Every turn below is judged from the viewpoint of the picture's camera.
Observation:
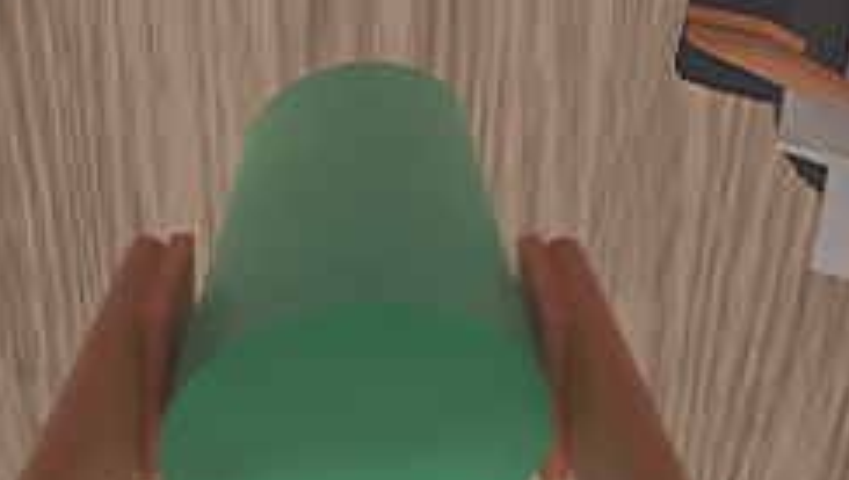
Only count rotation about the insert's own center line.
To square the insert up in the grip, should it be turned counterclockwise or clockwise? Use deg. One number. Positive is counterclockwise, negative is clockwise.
-10
